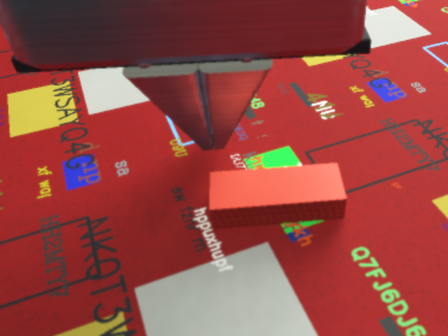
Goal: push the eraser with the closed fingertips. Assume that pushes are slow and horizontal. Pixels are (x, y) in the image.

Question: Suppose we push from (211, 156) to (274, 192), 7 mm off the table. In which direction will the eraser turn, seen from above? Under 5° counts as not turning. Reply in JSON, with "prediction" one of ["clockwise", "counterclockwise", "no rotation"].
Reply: {"prediction": "counterclockwise"}
